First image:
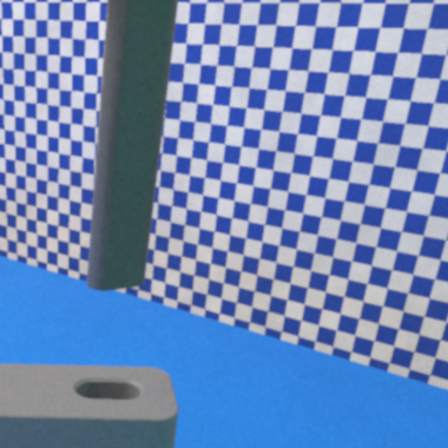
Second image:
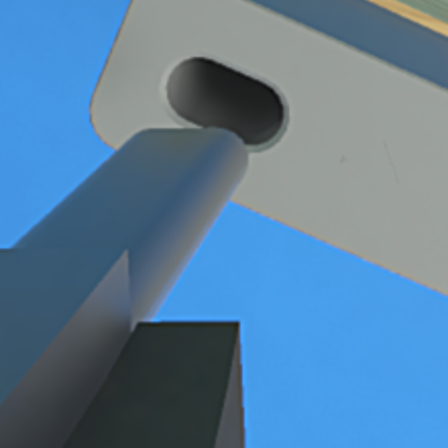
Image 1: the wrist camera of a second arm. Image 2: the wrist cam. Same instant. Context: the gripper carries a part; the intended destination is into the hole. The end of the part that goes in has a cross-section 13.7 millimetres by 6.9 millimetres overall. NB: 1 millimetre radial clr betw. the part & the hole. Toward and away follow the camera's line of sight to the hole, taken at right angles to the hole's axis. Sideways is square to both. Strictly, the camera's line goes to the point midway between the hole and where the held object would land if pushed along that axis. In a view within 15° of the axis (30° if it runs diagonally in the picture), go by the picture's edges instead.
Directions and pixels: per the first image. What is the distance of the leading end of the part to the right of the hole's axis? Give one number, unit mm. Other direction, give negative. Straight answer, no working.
0

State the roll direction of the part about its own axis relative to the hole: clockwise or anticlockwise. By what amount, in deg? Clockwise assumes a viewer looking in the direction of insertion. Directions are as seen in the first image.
anticlockwise, 25.4°

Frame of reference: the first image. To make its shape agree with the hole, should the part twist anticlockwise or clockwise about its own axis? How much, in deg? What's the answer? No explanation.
clockwise, 25.4°

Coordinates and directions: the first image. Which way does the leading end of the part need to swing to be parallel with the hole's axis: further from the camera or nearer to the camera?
nearer

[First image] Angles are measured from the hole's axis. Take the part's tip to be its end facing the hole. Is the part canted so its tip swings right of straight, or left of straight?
Left

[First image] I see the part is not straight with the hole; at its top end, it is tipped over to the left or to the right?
It is tipped to the right.
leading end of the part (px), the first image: (115, 282)
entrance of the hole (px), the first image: (108, 388)
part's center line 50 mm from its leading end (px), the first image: (139, 34)
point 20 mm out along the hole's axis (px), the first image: (112, 312)
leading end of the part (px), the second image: (185, 159)
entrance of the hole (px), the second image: (224, 103)
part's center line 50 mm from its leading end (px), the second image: (52, 314)
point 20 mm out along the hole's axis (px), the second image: (198, 146)
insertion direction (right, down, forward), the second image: [0.04, -0.26, 0.97]
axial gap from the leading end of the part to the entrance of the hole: 27 mm
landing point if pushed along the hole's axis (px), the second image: (223, 98)
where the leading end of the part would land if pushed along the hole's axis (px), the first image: (110, 389)
